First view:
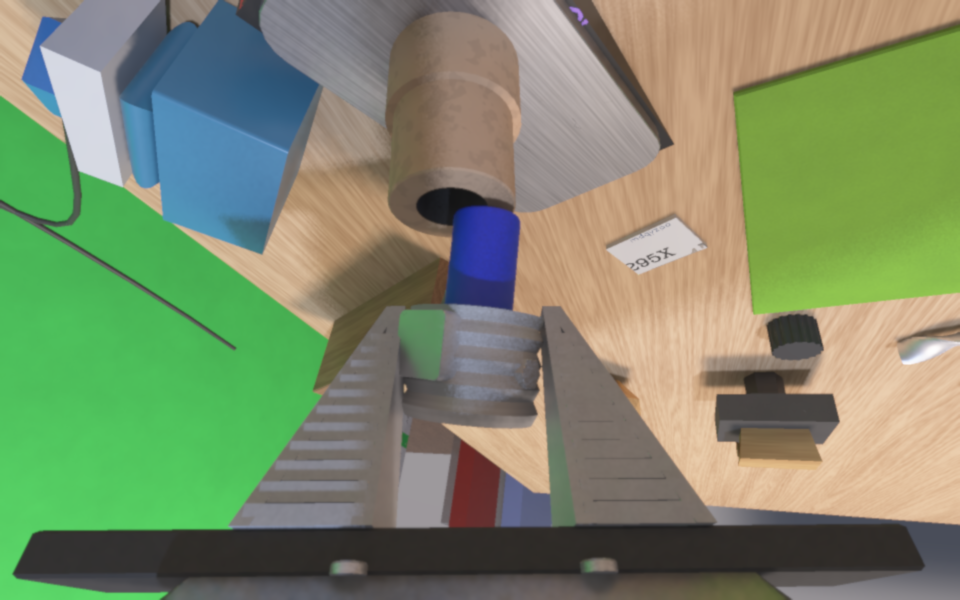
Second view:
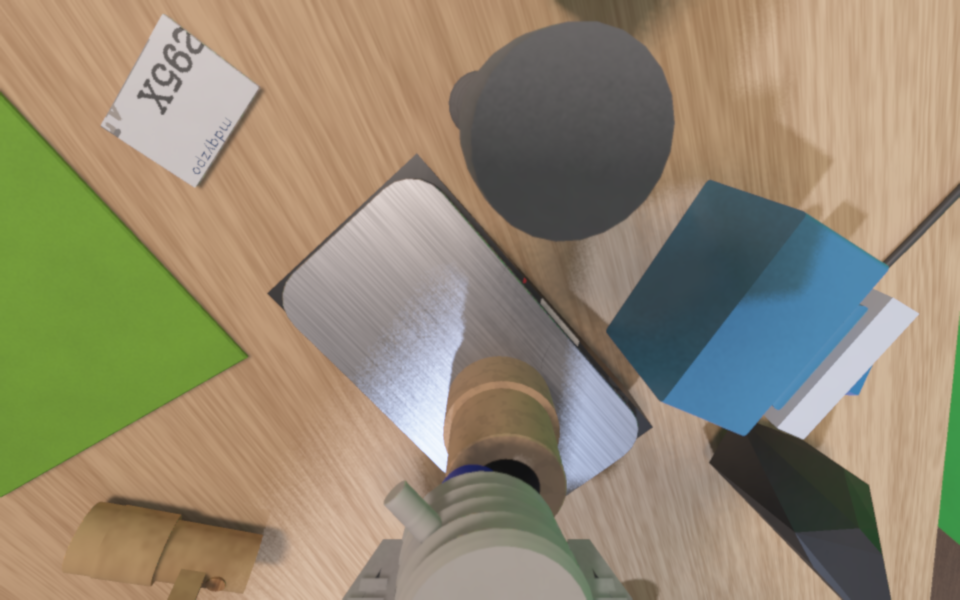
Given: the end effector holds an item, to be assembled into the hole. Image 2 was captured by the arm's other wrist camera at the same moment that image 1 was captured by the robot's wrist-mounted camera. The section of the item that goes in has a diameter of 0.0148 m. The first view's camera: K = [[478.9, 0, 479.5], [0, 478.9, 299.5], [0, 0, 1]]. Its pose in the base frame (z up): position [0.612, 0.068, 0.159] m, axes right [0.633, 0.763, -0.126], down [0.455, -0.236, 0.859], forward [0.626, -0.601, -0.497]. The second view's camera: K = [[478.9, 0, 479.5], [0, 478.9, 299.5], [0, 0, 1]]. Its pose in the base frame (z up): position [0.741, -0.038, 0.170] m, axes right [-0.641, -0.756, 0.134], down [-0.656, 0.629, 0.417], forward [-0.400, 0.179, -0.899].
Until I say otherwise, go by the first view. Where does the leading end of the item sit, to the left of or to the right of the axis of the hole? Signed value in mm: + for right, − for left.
7.8

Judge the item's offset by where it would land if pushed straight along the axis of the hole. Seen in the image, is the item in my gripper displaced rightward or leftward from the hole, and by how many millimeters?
Rightward, 7.8 mm

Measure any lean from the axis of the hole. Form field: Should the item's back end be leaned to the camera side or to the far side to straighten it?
The back end should be leaned 13° to the camera side.

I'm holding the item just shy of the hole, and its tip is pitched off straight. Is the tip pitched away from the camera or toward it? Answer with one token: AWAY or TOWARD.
TOWARD

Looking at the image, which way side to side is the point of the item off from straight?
Right

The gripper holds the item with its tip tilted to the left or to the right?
The tip is tilted to the right.
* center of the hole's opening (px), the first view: [452, 207]
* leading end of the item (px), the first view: [487, 217]
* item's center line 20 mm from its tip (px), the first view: [478, 306]
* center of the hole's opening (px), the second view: [505, 489]
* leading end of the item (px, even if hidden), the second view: [471, 495]
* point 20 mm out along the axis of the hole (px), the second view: [511, 558]
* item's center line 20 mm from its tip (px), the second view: [480, 545]
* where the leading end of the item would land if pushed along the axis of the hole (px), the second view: [471, 488]
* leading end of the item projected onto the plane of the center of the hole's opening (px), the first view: [487, 208]
